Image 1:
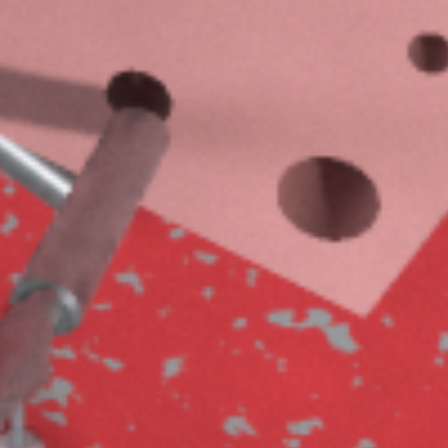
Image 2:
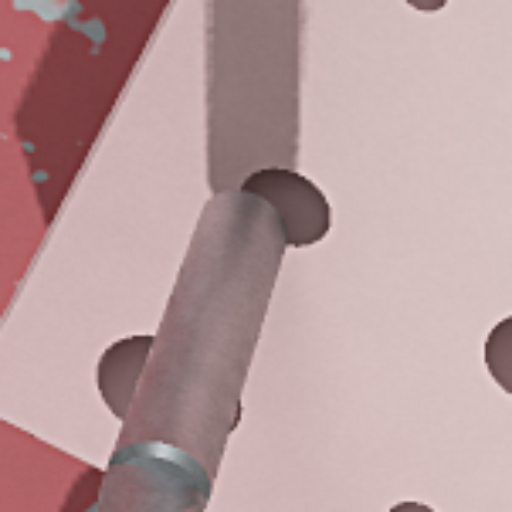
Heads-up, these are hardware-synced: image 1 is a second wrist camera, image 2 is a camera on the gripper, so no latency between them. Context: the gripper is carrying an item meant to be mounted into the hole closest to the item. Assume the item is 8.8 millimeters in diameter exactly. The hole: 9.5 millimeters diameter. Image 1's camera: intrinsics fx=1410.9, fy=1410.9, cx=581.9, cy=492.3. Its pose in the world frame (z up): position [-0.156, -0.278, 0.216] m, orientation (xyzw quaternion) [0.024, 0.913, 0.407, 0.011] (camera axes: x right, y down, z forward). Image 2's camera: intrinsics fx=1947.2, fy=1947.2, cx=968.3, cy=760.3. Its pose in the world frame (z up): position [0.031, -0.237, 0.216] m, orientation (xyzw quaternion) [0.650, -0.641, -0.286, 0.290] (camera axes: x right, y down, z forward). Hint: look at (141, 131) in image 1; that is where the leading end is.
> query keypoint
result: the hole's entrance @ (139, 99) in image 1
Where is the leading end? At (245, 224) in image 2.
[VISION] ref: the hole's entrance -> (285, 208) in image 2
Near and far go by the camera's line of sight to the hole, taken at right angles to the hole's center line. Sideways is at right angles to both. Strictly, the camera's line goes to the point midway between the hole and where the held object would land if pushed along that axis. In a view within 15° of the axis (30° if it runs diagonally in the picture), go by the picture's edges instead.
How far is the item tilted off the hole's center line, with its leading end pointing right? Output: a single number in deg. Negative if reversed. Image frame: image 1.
+4
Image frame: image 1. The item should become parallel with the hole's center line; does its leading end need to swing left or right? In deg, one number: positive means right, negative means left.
-4
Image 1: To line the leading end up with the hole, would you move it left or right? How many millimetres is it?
2 mm left
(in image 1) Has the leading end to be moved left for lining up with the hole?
Yes
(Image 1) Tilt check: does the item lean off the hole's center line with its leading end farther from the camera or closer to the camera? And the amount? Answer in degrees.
3° farther
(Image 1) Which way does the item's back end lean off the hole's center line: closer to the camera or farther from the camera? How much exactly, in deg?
3° closer
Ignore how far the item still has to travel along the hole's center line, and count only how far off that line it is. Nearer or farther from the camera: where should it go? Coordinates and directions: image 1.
nearer
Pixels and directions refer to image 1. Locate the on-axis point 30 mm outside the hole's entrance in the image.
(91, 224)
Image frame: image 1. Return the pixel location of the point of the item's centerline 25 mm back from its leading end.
(91, 224)
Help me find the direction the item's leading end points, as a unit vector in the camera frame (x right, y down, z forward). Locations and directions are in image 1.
[0.04, -0.69, 0.73]
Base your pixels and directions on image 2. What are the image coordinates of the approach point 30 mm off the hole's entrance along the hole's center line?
(212, 381)
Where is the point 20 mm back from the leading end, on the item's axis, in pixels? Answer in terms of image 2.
(209, 330)
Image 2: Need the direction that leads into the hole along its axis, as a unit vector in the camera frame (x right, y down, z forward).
[0.00, -0.74, 0.67]
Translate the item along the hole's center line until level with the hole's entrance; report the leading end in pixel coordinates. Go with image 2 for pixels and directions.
(253, 207)
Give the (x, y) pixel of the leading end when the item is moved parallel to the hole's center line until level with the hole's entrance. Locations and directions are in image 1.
(145, 119)
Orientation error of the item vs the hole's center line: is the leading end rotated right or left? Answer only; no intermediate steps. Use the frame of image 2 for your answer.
Left
